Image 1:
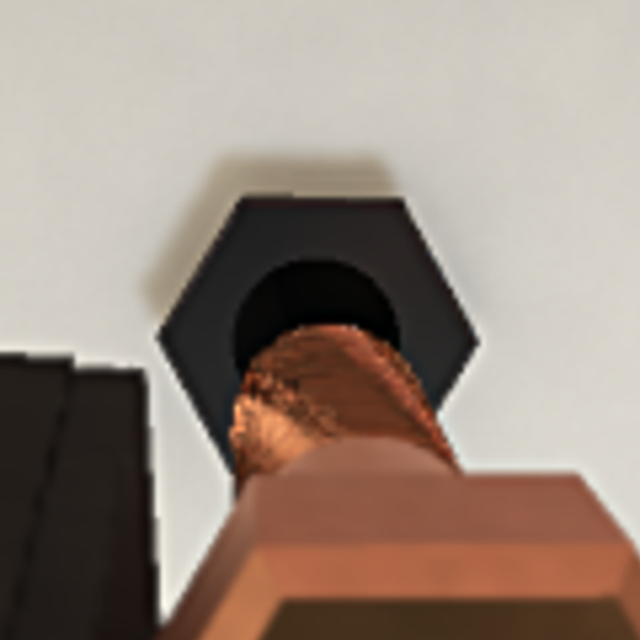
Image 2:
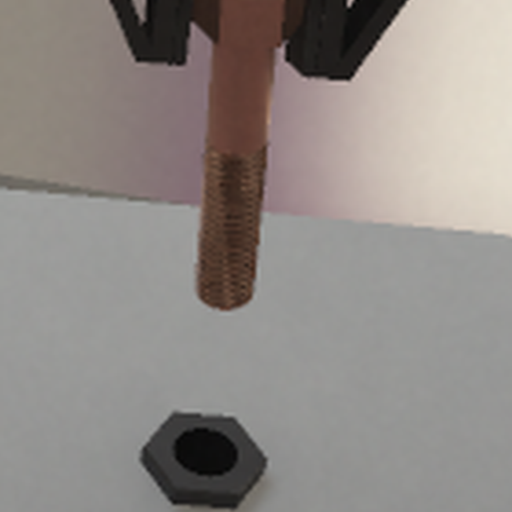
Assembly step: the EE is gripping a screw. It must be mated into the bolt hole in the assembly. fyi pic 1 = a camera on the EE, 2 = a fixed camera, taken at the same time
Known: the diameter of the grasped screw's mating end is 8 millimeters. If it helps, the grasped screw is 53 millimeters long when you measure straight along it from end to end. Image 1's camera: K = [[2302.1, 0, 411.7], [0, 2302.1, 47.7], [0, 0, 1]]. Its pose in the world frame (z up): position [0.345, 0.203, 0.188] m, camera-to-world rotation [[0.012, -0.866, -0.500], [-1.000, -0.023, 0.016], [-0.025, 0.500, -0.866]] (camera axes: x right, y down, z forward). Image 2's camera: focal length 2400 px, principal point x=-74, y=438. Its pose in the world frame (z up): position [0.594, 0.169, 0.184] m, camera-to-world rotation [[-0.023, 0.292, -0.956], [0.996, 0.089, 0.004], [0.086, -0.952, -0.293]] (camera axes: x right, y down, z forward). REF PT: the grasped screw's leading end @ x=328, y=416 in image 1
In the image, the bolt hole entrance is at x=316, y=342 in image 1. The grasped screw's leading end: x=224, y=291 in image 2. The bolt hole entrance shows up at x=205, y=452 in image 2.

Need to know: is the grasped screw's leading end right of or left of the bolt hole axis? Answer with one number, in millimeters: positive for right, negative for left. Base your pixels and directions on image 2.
-2

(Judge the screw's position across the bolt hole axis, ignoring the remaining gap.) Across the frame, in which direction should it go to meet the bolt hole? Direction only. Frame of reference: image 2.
right

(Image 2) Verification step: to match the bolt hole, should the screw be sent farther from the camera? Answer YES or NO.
YES

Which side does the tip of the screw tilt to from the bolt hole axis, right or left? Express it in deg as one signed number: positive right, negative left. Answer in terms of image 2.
5.3

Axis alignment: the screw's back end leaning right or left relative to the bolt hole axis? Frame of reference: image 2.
Left
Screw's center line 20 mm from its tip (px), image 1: x=353, y=518
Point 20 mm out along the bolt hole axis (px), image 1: x=291, y=398
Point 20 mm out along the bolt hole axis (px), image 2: x=227, y=352
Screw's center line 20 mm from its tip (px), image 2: x=233, y=175
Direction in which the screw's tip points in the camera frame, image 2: [0.03, 0.69, 0.73]
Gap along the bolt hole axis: 32 mm
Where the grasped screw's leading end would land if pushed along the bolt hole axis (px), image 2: x=189, y=456
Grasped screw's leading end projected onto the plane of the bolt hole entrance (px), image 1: x=358, y=321
